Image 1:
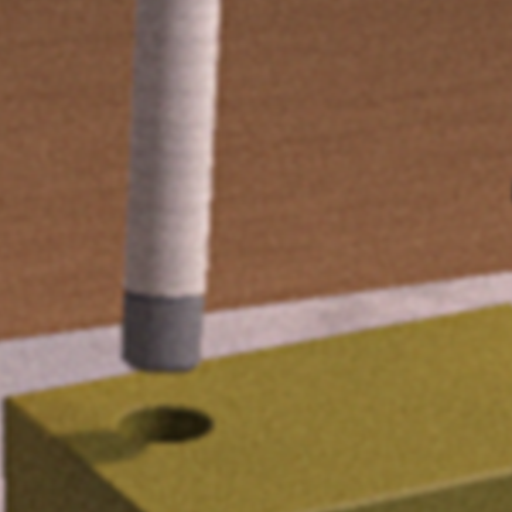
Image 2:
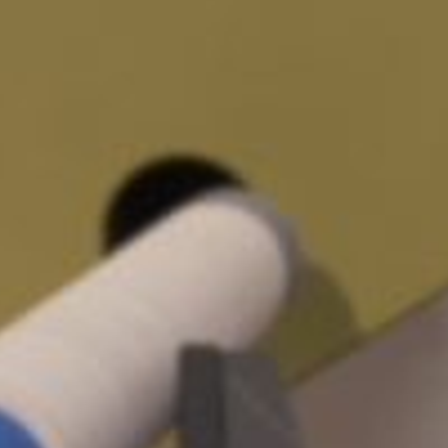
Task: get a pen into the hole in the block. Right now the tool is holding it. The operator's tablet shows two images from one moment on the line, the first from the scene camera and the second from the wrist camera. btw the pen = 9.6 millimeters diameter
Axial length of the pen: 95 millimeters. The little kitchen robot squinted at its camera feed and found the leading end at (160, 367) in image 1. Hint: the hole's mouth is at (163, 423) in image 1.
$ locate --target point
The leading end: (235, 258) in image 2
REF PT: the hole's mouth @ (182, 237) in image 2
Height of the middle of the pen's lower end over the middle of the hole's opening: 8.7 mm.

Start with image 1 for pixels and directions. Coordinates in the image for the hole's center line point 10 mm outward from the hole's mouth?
(164, 346)

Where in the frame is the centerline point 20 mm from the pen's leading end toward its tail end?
(168, 200)

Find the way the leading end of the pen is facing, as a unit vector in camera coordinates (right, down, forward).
[-0.05, 0.98, 0.20]

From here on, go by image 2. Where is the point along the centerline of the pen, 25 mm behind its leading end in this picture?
(171, 313)

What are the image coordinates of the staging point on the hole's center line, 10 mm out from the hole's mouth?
(185, 259)

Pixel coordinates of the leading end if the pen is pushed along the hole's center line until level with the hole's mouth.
(230, 239)

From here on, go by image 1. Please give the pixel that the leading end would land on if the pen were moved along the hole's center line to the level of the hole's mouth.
(159, 435)

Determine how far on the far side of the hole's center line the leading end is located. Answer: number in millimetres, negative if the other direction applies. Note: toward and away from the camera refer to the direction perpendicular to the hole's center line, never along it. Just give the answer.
-3.4

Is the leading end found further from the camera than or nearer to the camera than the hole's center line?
nearer

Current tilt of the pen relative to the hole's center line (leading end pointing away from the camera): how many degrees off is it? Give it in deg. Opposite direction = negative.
-11

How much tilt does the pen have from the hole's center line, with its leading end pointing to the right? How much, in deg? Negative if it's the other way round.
-2

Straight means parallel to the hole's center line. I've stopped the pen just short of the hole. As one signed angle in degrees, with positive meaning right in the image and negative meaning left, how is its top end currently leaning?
2°

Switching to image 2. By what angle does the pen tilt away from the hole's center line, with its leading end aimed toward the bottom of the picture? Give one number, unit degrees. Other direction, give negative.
1
